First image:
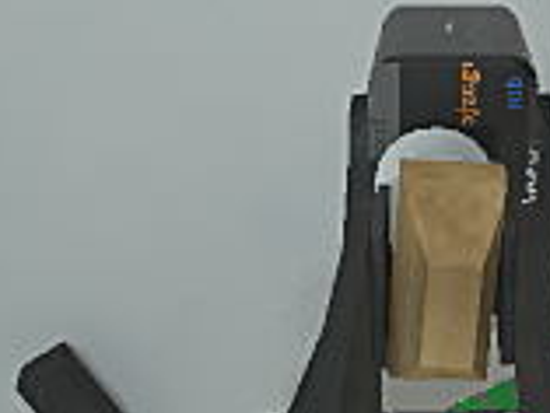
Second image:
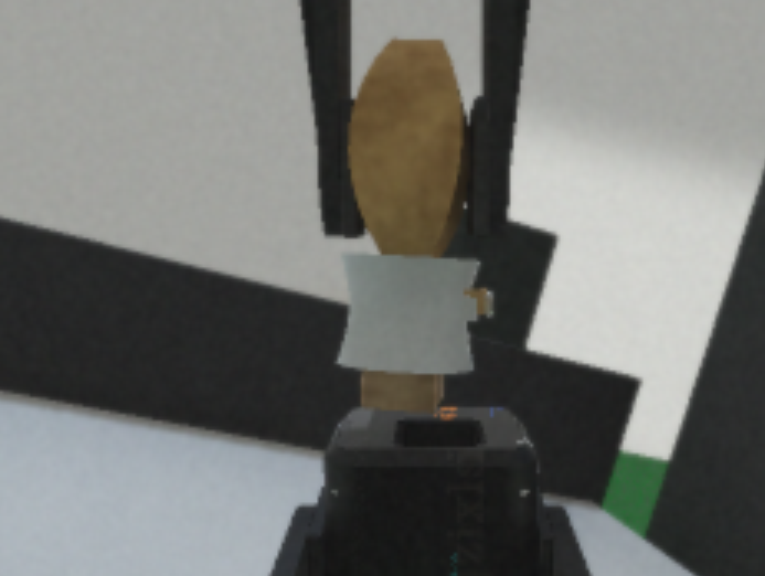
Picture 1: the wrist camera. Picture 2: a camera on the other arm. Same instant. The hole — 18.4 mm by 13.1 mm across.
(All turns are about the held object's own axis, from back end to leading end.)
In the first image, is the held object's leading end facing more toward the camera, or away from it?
Away
